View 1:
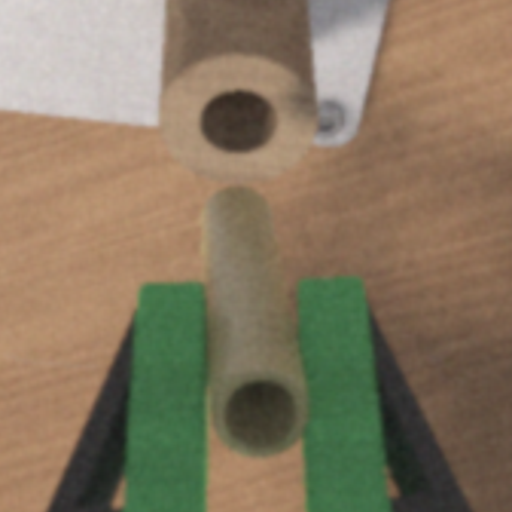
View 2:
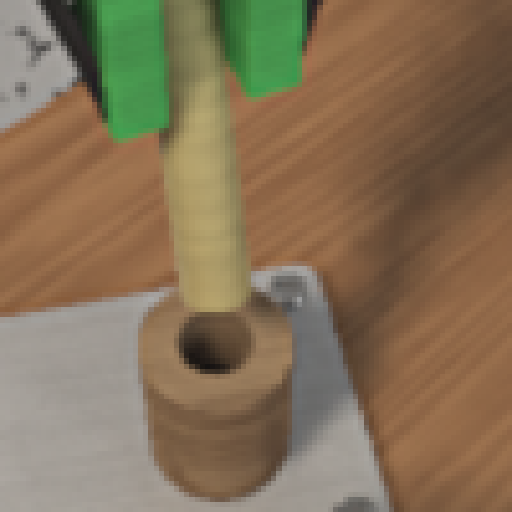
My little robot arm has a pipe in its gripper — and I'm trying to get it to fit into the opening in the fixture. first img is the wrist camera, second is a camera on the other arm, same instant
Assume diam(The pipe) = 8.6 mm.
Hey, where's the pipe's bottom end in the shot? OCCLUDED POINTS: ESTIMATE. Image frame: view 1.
[236, 220]
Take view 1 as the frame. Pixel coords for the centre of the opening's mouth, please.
[238, 122]
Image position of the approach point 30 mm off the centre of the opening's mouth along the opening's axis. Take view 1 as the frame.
[241, 287]
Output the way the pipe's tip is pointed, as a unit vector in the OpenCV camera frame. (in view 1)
[-0.09, -0.21, 0.97]
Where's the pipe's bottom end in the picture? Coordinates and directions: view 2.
[216, 291]
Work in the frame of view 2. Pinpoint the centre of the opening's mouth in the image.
[215, 341]
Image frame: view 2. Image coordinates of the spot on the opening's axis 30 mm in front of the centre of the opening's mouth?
[209, 203]
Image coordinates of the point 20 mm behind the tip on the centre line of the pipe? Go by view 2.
[197, 149]
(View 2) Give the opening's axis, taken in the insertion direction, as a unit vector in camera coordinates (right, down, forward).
[-0.02, 0.66, 0.75]
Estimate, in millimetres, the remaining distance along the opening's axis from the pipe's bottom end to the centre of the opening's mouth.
16 mm
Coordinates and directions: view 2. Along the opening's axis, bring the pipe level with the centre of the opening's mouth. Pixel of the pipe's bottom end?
[219, 358]
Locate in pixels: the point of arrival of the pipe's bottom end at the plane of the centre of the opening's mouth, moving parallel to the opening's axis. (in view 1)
[235, 138]
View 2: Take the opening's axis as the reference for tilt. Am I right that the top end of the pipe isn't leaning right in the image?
Yes
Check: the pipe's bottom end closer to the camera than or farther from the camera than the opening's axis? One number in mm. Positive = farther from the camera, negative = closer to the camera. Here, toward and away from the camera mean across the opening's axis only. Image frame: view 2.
-3
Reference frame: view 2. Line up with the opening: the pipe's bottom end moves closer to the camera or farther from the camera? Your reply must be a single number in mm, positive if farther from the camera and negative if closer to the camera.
+3
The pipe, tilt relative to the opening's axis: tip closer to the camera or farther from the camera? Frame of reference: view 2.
closer
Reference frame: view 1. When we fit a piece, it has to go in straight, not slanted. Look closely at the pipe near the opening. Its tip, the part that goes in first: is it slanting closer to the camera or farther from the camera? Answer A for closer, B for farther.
B
